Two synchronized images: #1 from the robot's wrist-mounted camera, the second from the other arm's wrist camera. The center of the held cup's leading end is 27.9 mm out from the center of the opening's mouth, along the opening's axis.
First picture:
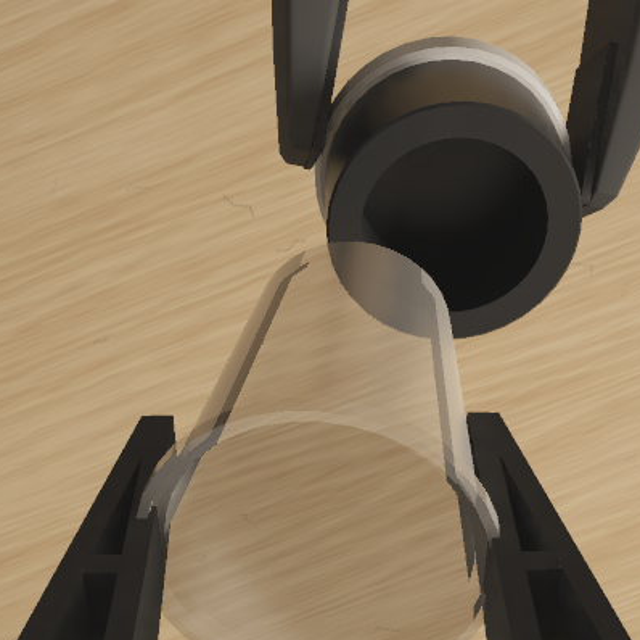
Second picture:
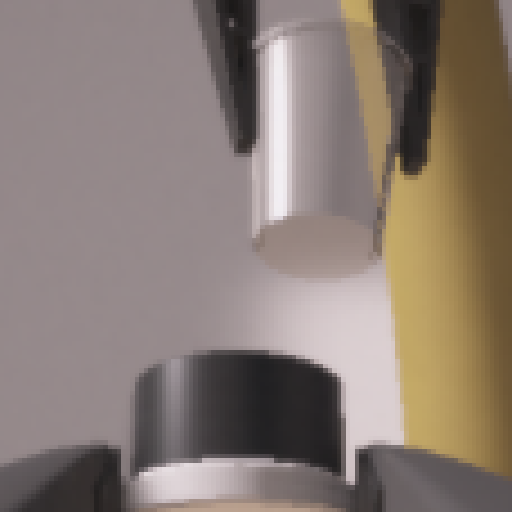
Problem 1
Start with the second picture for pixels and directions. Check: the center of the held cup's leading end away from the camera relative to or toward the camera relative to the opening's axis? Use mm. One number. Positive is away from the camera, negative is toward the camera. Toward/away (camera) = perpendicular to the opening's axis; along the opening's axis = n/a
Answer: 3.7

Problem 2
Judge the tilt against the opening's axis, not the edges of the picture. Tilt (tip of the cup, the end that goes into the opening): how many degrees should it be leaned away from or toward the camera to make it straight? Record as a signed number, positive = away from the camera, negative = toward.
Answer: 4°

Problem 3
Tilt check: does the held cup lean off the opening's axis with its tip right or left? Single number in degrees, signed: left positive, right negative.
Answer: 5

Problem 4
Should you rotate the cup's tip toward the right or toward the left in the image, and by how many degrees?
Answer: Toward the right, 5°
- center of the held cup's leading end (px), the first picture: (352, 329)
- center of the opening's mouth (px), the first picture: (453, 228)
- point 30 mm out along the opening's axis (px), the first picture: (477, 336)
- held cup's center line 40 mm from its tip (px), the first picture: (317, 553)
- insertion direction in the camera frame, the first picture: [0.01, -0.58, 0.81]
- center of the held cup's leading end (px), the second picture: (317, 248)
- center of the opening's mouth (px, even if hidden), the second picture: (238, 388)
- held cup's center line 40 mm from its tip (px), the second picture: (328, 81)
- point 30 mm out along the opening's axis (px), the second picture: (238, 229)
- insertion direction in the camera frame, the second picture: [0.00, 0.93, -0.36]
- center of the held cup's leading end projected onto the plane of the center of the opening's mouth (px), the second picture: (322, 395)
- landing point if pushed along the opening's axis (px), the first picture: (347, 229)
